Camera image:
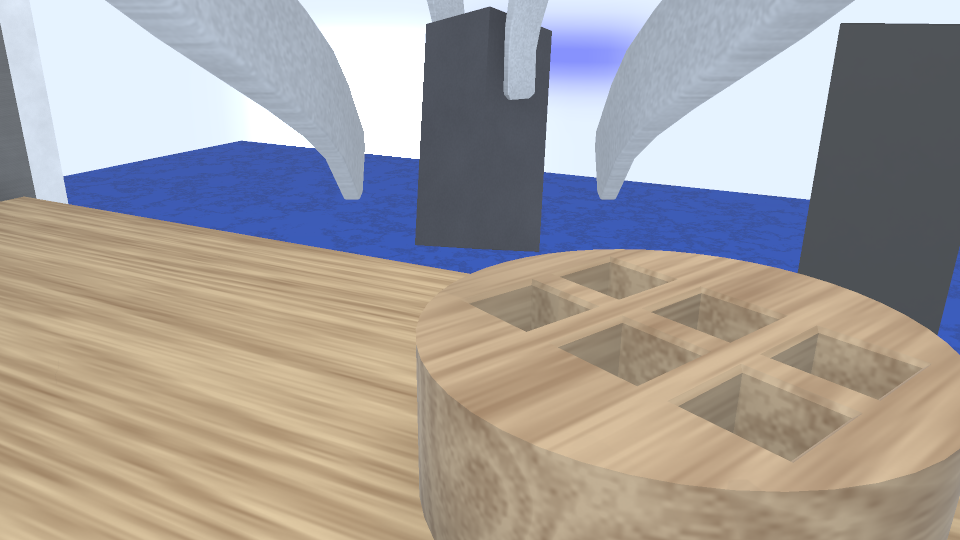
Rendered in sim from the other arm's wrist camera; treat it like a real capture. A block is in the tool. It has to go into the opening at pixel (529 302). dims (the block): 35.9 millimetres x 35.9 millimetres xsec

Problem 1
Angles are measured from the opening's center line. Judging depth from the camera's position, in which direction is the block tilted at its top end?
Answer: Away from the camera's position
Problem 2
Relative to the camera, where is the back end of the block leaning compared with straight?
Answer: Away from the camera
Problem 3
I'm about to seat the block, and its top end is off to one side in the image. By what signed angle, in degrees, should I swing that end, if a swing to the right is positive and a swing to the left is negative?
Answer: -2°
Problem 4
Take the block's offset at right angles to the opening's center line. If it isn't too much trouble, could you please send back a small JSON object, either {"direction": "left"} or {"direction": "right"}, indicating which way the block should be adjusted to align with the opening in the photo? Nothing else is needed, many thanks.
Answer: {"direction": "right"}
